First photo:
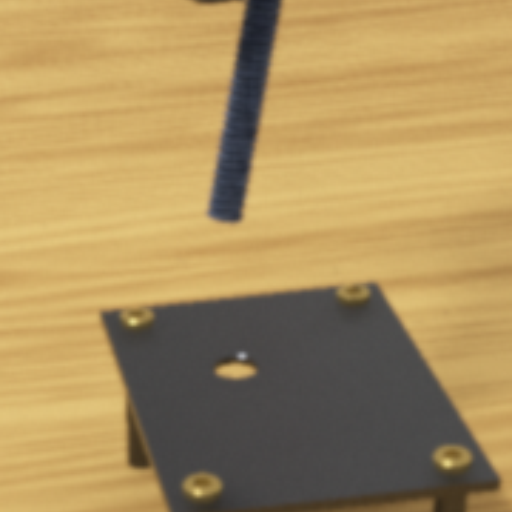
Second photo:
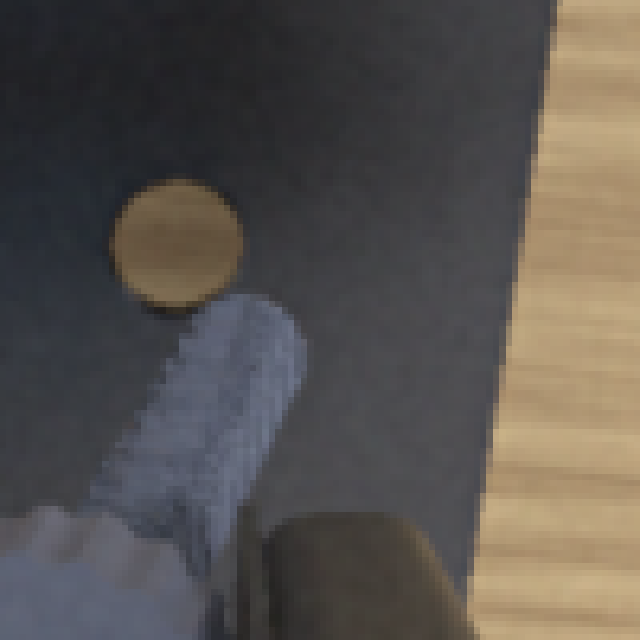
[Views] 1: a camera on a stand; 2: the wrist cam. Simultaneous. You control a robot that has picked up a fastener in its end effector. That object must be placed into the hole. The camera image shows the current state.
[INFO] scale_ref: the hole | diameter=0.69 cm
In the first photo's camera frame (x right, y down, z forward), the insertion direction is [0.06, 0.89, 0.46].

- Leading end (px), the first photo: [223, 218]
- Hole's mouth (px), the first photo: [235, 365]
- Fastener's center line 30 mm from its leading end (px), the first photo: [259, 26]
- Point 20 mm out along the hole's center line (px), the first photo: [234, 252]
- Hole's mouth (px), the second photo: [177, 248]
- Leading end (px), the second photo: [244, 352]
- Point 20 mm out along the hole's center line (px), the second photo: [193, 340]
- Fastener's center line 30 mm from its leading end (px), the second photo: [114, 597]
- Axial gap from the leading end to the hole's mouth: 27 mm
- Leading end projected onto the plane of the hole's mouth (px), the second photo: [217, 227]
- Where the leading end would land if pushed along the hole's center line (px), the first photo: [225, 370]
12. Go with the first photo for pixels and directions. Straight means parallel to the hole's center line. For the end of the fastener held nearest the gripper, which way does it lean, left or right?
right
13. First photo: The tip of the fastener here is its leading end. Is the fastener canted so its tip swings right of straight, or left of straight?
Left
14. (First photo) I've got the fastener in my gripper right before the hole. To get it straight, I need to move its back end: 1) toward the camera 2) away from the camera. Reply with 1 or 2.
1
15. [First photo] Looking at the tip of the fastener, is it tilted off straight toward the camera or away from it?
Toward
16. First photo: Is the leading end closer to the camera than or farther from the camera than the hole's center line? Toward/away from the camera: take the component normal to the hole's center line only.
Closer
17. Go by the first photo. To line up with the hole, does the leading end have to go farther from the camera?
Yes
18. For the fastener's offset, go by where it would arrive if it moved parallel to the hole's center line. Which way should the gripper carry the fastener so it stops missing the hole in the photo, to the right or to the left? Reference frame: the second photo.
It should carry it to the left.
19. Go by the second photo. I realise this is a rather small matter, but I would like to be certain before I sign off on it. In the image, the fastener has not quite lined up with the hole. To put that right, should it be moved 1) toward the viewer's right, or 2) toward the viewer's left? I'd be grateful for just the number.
2
